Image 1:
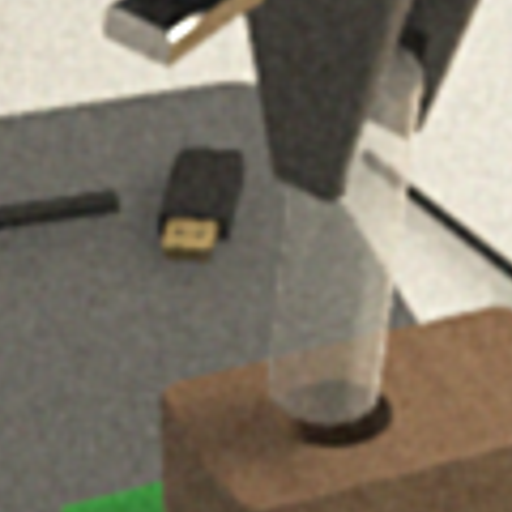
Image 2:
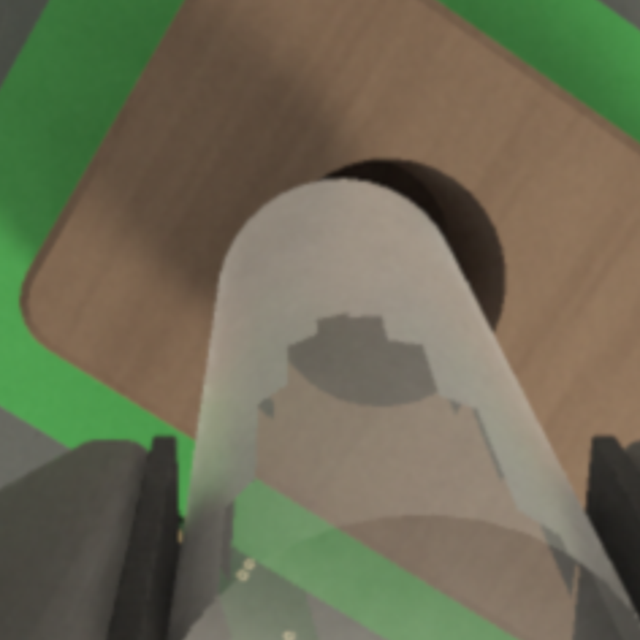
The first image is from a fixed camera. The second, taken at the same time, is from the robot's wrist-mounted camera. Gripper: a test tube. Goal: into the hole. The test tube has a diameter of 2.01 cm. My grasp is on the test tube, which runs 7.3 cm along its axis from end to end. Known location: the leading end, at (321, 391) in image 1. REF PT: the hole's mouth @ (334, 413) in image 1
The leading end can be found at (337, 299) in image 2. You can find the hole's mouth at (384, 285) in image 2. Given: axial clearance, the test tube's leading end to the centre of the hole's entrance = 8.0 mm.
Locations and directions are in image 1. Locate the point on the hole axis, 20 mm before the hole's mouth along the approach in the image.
(334, 323)
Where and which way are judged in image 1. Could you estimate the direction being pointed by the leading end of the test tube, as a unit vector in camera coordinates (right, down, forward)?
[-0.17, 0.76, 0.63]
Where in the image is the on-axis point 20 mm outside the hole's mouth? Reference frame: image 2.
(412, 309)
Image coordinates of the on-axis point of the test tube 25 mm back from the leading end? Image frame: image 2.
(352, 388)
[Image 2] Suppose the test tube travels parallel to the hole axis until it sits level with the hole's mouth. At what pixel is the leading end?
(331, 290)
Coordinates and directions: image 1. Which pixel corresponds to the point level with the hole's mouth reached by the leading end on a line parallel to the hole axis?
(322, 426)
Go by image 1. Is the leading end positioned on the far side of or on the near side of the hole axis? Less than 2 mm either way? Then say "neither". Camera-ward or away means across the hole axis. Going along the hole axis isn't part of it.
Near side
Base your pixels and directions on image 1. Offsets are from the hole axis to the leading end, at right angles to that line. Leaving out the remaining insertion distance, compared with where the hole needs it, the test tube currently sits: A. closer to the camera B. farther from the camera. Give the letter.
A
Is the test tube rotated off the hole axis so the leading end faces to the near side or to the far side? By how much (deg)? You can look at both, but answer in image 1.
6 deg to the far side
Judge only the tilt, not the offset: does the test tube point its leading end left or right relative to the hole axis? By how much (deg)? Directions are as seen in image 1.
6 deg left
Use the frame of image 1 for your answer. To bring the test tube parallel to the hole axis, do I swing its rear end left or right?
Left
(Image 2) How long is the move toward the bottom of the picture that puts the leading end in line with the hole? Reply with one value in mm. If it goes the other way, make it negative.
-0.5
